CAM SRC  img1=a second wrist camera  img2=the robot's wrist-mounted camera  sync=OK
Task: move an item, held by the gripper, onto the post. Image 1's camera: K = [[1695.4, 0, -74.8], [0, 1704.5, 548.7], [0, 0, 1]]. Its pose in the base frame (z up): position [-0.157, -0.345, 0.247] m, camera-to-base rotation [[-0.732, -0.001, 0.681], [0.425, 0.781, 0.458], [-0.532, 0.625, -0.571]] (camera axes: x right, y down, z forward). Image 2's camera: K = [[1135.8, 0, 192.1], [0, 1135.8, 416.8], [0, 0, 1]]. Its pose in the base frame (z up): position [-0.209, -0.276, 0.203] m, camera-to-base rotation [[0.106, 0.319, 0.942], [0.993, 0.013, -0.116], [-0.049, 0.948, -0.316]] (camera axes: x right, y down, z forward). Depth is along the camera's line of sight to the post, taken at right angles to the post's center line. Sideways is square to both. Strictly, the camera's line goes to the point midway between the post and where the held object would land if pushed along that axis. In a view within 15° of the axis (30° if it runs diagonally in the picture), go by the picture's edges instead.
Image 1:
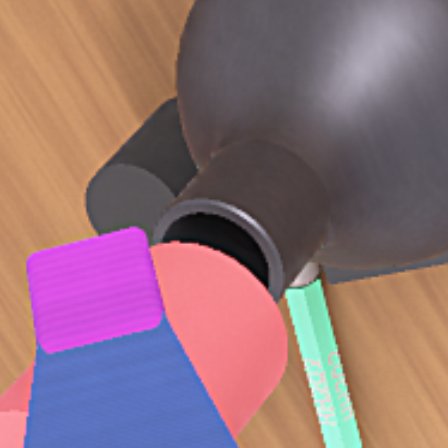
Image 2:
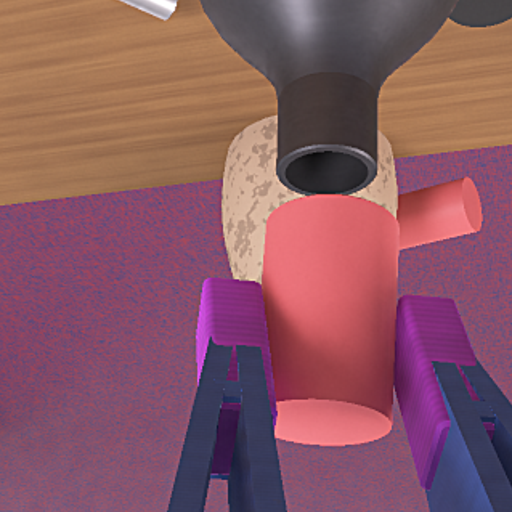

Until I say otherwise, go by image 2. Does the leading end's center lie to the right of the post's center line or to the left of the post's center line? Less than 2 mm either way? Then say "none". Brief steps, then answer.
Leading end at (332, 226), post at (326, 173)
Gap along the axis ≈ 10.4 mm
Pushed straight on, it lands at (333, 161)
Its miss has a component of 6.3 px to the right
Scale that way ≈ 6.98 px/mm
Offset = 6.3 / 6.98 = 0.9 mm
So: none

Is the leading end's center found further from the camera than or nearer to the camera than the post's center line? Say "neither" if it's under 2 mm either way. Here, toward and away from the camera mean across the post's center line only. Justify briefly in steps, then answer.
Image 2: leading end at (332, 226), post at (326, 173)
Image 1: leading end at (199, 327), post at (214, 265)
Let g be the gap along the axis, d the offset away from image 2's camera, and s the offset to the right in image 2
s ≈ 0.9 mm
In image 2 it looks 7.3 mm out along the axis: 0.86 g + 0.51 d = 7.3
In image 1 it looks 2.7 mm across the axis (right is positive): -0.58 d + 0.81 s = 2.7
Solving: g = 10.5 mm, d = -3.4 mm
So: Nearer

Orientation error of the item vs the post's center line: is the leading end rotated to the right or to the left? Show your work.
Leading end at (332, 226)
20 mm back along its center line: (324, 359)
If it were straight, that would be at (330, 359)
The difference has a component of 6.4 px to the left
At about 7.49 px/mm, that's 6.4 / 7.49 = 0.9 mm
Its tail end leans asin(0.9 / 20) = 3° that way, so its leading end points to the right
So: Right

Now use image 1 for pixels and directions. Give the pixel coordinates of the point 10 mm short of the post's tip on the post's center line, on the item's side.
(169, 319)

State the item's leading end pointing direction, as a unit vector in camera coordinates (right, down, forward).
[0.54, -0.59, 0.60]

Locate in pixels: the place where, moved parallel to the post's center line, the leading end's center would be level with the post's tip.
(245, 269)
